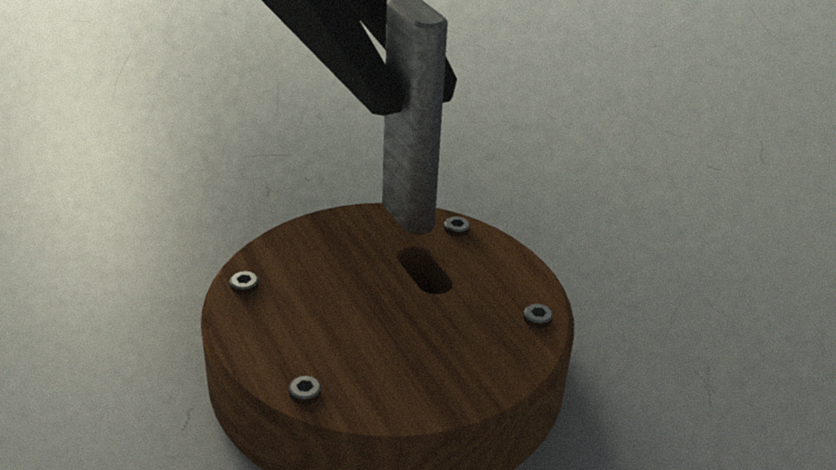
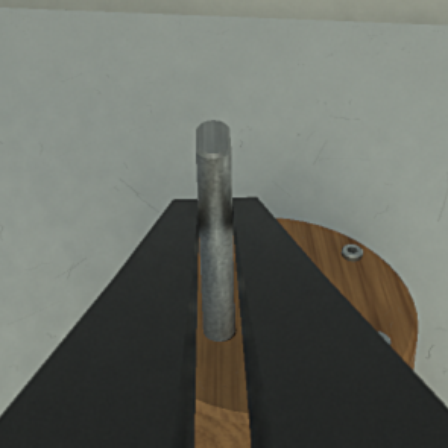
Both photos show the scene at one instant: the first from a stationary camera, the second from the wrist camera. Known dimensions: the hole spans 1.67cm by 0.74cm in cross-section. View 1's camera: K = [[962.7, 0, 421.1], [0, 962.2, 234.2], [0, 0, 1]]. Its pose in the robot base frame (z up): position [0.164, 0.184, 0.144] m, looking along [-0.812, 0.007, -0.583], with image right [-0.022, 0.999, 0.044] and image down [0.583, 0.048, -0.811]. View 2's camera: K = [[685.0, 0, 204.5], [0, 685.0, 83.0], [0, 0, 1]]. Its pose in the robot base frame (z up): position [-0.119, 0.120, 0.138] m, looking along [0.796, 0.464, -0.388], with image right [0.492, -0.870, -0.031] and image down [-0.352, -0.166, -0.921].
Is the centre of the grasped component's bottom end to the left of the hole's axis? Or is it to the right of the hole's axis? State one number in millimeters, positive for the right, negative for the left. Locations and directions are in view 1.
-4
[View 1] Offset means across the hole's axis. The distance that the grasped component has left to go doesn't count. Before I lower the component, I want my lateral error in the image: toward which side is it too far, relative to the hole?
The left.
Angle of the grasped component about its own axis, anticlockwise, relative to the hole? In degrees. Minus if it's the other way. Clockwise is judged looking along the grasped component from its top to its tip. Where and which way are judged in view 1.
1.4
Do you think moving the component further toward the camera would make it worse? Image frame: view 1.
No
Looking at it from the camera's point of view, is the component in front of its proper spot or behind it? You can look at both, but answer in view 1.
behind
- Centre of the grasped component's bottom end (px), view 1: (408, 215)
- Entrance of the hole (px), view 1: (425, 269)
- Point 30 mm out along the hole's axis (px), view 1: (432, 149)
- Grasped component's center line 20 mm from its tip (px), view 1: (411, 135)
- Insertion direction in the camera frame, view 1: [-0.04, 0.81, 0.58]
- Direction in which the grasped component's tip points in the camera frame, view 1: [-0.04, 0.81, 0.58]
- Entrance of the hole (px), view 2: (220, 316)
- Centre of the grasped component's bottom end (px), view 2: (218, 318)
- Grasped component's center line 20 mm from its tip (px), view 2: (216, 247)
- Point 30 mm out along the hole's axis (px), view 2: (217, 215)
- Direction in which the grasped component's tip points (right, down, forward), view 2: [0.03, 0.92, 0.39]
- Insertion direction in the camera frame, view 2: [0.03, 0.92, 0.39]
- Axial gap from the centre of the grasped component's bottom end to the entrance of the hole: 8 mm
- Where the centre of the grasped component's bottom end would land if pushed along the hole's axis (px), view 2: (219, 344)
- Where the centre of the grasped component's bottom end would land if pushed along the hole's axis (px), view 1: (406, 244)
